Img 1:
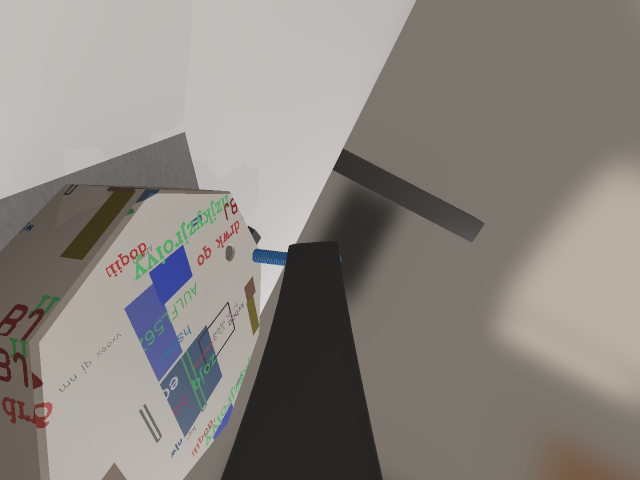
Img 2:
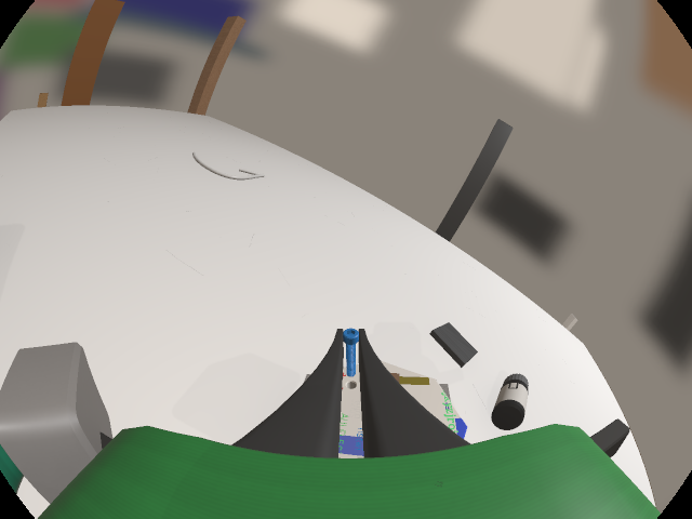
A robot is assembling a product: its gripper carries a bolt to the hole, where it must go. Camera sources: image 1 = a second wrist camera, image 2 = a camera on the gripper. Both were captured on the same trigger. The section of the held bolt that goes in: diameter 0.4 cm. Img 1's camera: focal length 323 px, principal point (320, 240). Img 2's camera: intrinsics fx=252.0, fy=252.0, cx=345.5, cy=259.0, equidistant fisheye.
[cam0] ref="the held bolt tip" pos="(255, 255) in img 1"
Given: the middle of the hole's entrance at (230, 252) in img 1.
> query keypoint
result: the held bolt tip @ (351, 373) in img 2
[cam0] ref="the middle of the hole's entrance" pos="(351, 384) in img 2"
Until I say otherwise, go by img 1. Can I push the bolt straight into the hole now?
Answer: Yes. It's lined up and straight, so guide it straight in.
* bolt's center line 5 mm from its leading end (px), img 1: (271, 257)
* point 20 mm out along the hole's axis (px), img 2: (351, 354)
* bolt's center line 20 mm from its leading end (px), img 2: (350, 340)
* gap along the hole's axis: 7.9 mm
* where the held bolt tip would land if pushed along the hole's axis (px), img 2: (351, 384)
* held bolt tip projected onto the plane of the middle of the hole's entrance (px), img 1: (230, 252)

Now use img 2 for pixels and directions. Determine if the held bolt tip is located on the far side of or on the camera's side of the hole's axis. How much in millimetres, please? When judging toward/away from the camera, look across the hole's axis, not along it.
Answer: 0.0 mm

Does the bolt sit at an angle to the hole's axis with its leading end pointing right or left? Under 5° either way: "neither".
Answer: neither
